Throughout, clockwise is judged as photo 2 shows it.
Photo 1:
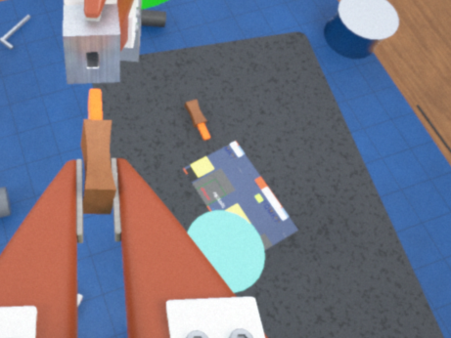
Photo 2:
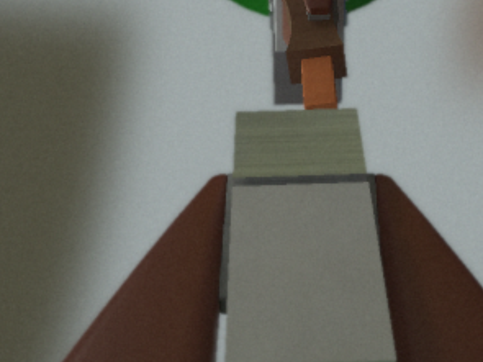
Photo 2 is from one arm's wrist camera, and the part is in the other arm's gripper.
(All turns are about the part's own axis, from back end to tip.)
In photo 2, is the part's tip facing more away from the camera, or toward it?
toward

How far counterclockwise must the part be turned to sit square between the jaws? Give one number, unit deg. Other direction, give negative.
-7
